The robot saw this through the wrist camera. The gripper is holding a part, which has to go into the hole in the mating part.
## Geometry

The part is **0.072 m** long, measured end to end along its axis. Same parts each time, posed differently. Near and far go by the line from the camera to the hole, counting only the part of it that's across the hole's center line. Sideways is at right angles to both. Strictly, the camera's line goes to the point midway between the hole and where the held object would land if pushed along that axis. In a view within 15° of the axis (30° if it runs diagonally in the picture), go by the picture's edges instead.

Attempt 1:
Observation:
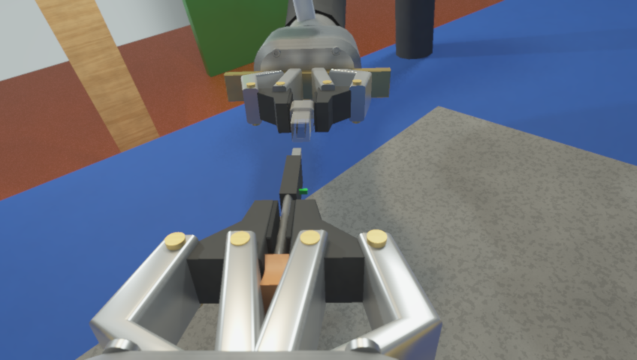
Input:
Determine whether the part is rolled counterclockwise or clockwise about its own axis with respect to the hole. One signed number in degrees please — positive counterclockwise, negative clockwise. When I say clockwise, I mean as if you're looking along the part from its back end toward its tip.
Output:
0
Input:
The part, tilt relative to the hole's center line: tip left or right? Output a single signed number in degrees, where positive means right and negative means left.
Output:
0
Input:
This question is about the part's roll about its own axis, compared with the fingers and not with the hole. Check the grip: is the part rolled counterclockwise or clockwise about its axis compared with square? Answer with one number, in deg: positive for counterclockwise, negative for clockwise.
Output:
0
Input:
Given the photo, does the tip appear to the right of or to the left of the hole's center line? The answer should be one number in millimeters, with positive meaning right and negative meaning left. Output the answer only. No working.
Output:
0.0
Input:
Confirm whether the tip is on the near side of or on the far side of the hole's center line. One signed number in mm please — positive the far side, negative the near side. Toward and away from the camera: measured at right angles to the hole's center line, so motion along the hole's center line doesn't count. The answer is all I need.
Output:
0.0
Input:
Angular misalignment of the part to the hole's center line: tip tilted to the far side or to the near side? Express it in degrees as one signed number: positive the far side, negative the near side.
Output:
0

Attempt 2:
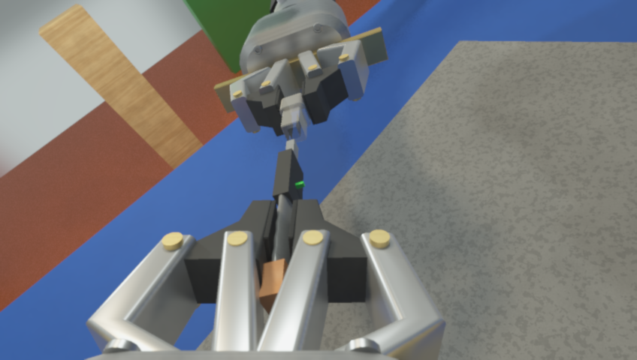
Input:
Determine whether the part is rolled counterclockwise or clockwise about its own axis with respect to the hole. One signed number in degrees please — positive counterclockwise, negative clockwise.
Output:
0
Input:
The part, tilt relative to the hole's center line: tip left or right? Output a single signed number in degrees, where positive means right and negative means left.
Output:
0
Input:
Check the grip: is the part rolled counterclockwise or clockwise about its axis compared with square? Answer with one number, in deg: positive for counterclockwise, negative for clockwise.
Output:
17
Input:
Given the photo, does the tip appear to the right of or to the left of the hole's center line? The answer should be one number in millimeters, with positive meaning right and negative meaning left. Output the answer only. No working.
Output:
-0.1
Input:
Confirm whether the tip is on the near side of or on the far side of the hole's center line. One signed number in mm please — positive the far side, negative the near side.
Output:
-0.2
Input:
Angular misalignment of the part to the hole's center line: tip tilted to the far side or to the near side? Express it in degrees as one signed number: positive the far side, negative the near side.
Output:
0

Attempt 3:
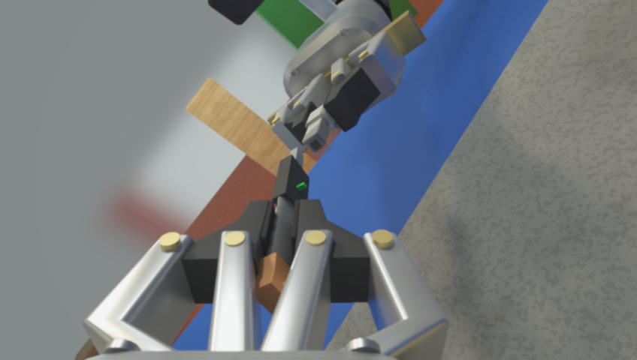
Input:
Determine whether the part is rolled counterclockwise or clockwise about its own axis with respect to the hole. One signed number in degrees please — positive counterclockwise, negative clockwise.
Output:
-8
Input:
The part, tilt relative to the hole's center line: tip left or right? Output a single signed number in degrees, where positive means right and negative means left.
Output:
-7
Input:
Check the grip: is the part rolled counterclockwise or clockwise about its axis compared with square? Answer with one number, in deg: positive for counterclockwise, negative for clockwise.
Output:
30
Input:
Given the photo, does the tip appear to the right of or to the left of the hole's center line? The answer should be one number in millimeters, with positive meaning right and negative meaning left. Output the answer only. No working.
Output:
-5.9
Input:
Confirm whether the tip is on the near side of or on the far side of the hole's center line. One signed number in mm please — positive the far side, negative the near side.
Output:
3.9
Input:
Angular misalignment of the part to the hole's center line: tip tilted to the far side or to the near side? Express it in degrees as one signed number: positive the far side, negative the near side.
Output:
7

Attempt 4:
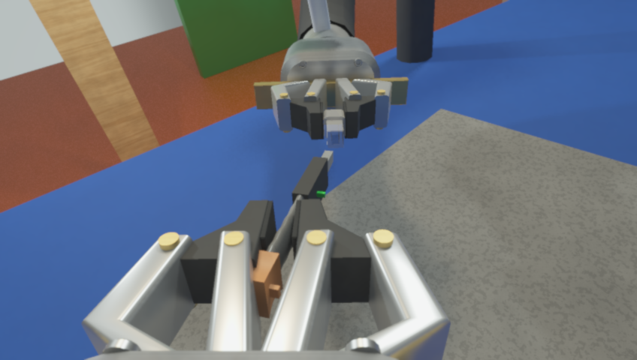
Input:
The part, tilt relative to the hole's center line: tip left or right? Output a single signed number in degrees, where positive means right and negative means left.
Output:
15
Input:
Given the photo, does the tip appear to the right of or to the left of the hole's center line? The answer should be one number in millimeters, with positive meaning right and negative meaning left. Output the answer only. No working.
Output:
-3.2
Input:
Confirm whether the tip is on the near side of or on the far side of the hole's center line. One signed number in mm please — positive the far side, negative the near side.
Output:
-10.0
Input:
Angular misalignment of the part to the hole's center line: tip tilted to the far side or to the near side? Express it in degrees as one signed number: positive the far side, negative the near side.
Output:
2

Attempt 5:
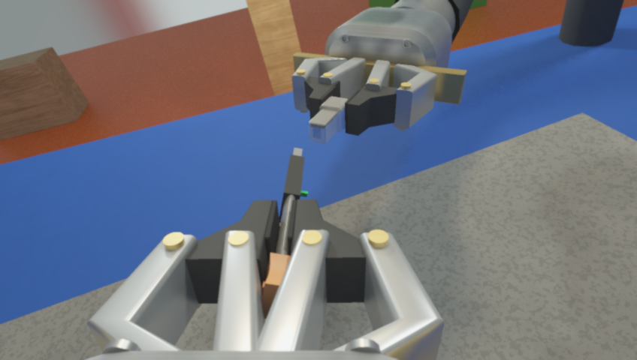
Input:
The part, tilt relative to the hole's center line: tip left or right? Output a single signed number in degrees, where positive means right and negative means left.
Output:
-16
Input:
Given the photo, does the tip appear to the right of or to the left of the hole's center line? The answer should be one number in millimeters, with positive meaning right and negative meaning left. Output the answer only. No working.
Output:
-0.2
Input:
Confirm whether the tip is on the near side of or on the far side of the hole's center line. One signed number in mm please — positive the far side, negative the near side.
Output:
0.2
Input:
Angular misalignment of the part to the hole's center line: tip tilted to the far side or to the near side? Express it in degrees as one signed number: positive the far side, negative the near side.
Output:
21

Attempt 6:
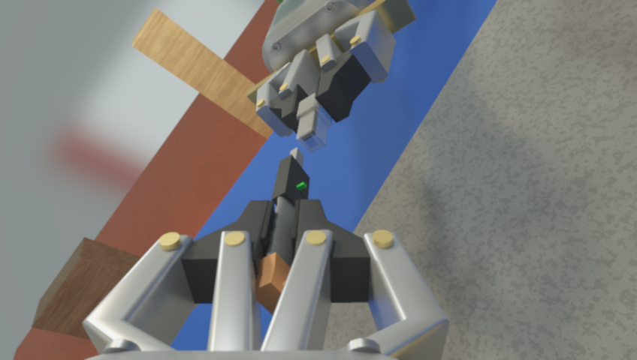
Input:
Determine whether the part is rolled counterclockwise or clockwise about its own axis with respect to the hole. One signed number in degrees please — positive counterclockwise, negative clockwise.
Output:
-4
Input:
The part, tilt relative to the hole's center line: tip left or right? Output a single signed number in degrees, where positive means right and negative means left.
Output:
-1
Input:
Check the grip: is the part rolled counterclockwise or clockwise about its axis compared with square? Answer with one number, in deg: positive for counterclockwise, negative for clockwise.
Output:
31
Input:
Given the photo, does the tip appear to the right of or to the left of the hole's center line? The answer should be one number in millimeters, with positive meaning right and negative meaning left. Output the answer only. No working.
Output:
-4.6
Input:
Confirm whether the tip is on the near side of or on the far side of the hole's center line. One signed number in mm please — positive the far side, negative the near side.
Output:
4.5
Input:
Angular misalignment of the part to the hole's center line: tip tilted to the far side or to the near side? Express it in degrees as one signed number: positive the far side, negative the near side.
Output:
14
